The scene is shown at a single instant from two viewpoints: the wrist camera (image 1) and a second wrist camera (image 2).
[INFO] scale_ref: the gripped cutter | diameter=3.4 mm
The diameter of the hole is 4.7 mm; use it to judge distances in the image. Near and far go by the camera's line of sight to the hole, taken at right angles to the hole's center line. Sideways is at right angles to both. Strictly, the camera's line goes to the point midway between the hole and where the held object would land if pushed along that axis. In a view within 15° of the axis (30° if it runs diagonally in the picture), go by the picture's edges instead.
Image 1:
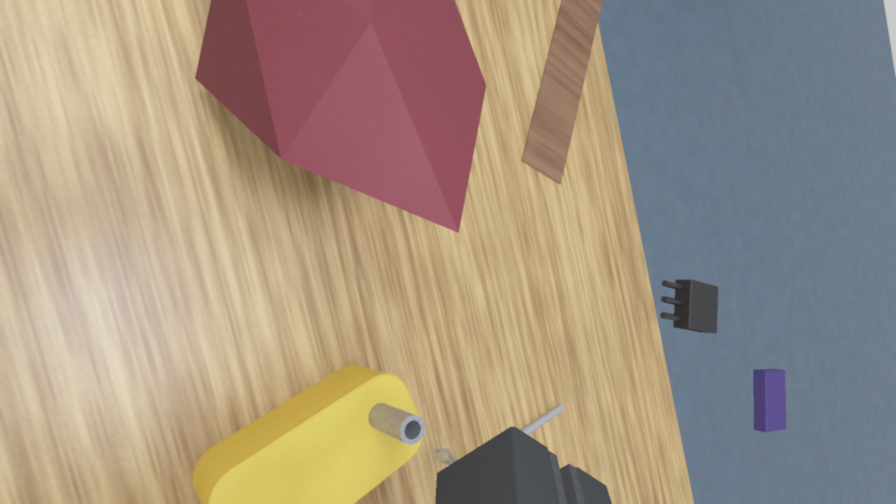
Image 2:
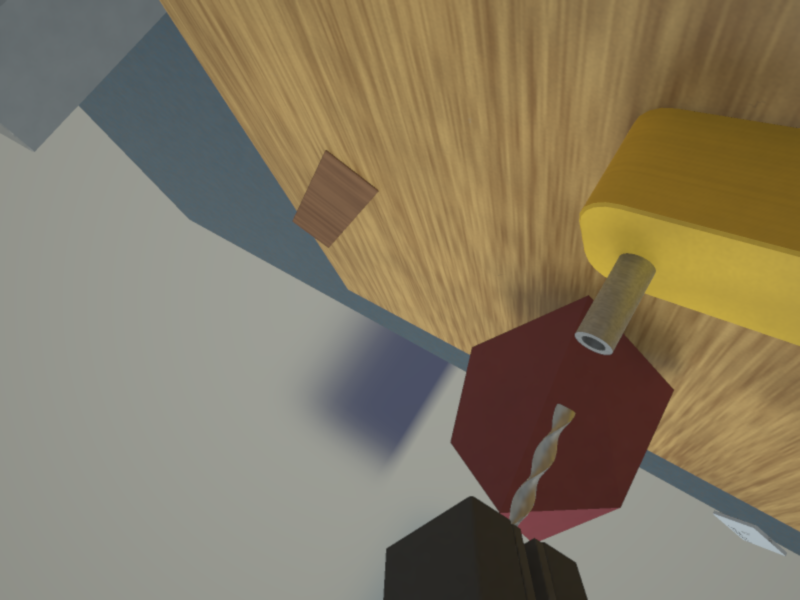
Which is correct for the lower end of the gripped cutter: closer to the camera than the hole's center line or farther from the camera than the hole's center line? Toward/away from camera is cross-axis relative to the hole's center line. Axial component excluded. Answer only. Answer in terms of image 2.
closer
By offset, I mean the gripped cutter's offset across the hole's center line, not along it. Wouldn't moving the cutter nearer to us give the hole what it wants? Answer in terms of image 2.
No
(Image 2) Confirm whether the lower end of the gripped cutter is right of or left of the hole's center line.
right
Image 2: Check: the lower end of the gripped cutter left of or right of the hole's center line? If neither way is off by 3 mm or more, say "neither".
neither
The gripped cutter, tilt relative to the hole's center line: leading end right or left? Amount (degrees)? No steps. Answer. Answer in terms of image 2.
left, 4°
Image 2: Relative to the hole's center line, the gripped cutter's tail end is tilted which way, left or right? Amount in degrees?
right, 4°
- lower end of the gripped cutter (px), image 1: x=439, y=451
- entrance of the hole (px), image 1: x=412, y=430
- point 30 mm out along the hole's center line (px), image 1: x=486, y=461
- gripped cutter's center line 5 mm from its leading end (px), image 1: x=450, y=458
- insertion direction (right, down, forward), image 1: [-0.56, 0.06, 0.82]
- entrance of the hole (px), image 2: x=593, y=343
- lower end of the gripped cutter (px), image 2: x=566, y=408
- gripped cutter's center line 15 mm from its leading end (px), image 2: x=530, y=486
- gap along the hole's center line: 1.38 cm
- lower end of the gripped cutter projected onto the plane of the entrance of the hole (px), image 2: x=601, y=344
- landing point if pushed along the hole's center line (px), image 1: x=409, y=438
